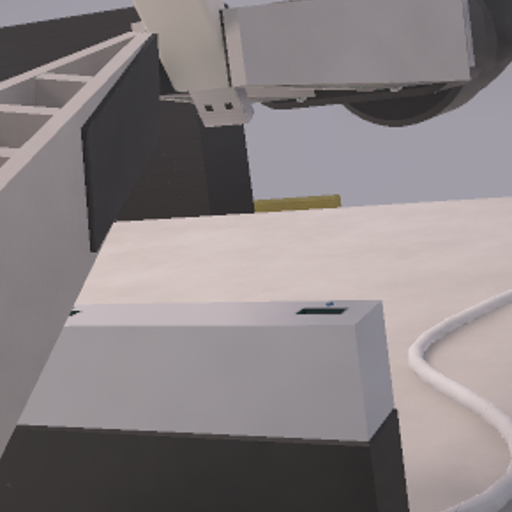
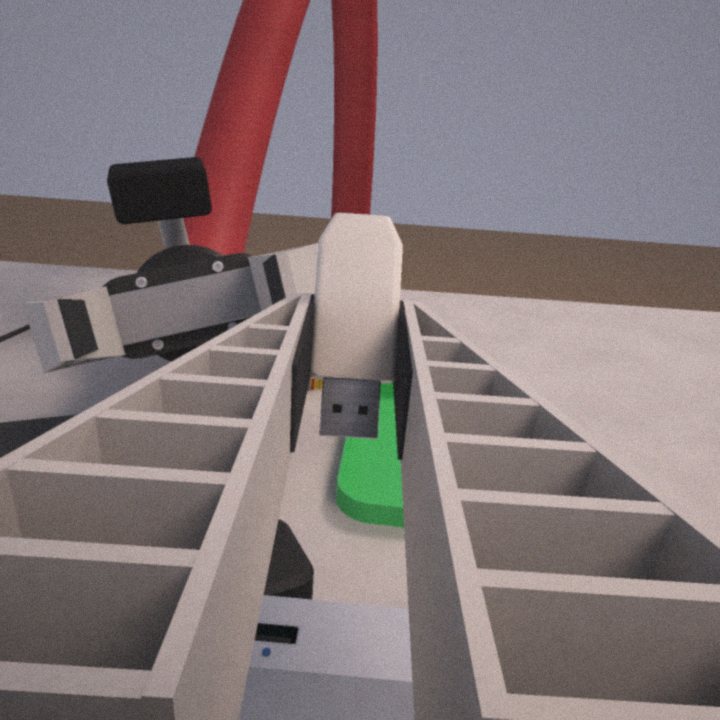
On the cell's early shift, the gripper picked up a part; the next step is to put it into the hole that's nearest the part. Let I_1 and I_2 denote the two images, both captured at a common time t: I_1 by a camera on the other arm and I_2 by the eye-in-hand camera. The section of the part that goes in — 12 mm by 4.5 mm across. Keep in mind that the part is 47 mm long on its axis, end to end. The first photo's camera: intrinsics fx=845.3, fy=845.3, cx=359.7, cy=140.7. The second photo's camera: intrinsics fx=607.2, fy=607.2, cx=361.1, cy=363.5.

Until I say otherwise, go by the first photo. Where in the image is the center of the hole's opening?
(321, 311)
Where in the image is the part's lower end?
(230, 120)
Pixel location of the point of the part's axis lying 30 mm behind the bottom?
(183, 13)
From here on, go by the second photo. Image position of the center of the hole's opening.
(270, 633)
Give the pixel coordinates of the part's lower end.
(348, 437)
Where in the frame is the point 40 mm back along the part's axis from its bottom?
(360, 250)
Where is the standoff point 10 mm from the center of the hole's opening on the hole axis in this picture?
(270, 601)
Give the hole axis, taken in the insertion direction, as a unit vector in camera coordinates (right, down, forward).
[-0.07, 0.90, 0.43]
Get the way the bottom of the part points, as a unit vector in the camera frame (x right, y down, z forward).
[-0.06, 0.99, -0.12]
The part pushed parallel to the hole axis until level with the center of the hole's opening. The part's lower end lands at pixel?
(335, 612)
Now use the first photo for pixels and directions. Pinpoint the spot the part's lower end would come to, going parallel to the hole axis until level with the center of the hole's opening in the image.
(256, 321)
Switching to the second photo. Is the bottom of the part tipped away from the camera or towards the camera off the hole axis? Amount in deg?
towards, 32°
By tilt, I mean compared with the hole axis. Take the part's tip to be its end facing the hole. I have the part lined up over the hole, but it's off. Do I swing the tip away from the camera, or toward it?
Away from the camera.
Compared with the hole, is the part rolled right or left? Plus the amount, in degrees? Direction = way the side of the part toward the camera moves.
right, 2°
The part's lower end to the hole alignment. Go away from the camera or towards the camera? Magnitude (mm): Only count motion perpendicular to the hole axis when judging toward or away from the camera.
towards, 6 mm
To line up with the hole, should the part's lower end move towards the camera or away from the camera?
towards
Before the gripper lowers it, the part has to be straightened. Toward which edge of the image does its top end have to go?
Left
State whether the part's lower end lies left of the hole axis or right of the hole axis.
right
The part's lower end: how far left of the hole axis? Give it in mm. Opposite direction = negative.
-15
